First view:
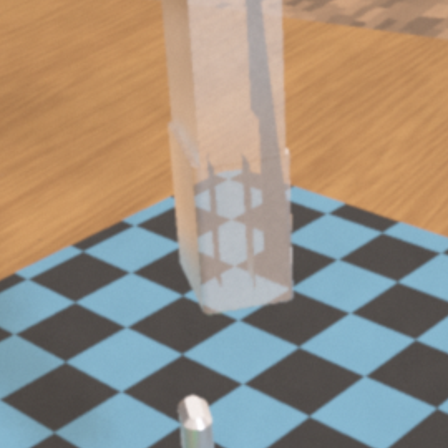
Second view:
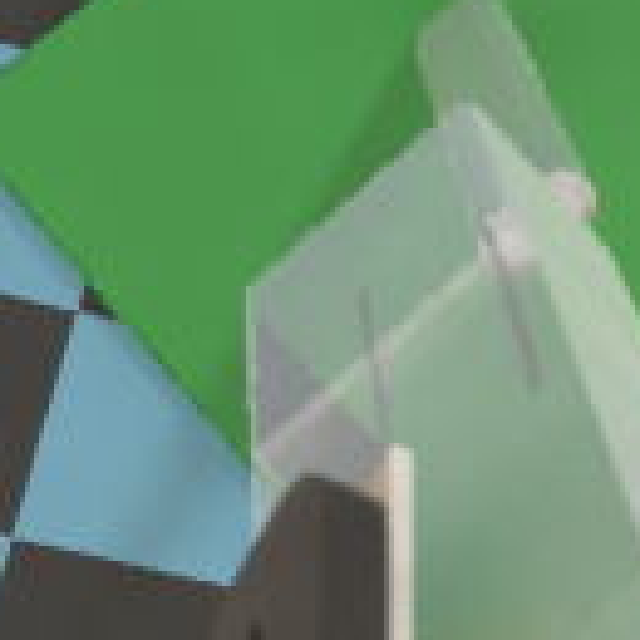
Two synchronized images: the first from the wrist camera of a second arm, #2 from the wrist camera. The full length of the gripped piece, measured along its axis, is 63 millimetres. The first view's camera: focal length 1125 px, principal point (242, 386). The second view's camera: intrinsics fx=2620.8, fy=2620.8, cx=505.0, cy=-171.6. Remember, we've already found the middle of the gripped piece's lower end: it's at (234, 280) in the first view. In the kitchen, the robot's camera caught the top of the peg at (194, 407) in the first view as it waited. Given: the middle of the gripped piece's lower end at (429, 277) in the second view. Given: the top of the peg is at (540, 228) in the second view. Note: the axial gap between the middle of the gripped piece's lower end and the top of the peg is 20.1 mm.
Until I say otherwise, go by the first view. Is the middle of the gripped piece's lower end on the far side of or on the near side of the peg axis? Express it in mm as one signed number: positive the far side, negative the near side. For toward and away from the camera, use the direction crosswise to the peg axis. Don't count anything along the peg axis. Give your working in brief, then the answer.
The first view: leading end at (234, 280), peg at (194, 407)
The second view: leading end at (429, 277), peg at (540, 228)
Let g be the gap along the axis, d the offset away from the first view's camera, and s the offset to the right in the first view
s ≈ 8.2 mm
In the first view it looks 19.8 mm out along the axis: 0.81 g + 0.58 d - 0.02 s = 19.8
In the second view it looks -7.5 mm across the axis (right is positive): -0.99 d - 0.14 s = -7.5
Solving: g = 20.1 mm, d = 6.4 mm
Answer: 6.4
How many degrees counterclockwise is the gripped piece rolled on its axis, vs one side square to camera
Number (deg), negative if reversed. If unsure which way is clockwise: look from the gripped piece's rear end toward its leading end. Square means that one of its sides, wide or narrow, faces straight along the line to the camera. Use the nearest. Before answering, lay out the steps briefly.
Across its leading end, its midline runs from (191, 287) to (277, 273)
Square to the camera, that would run from (190, 282) to (279, 277)
So it's rolled about 13° counterclockwise
Answer: 13
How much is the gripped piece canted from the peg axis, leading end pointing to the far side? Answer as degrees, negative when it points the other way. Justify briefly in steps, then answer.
Leading end at (234, 280)
30 mm back along its center line: (224, 101)
If it were straight, that would be at (224, 101)
The difference has a component of 0.3 px to the far side
At about 2.49 px/mm, that's 0.3 / 2.49 = 0.1 mm
Its rear end leans asin(0.1 / 30) = 0° that way
Answer: 0
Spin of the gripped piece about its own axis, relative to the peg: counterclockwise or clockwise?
Counterclockwise
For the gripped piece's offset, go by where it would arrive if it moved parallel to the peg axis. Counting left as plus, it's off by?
-8.2 mm
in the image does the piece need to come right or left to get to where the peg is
left
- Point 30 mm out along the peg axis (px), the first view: (179, 247)
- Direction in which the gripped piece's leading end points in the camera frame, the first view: [0.05, 0.82, 0.57]
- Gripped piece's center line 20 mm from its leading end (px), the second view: (460, 403)
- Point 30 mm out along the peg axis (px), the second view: (606, 394)
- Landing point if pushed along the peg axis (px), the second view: (403, 178)
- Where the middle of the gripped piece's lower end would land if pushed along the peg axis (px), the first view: (241, 382)
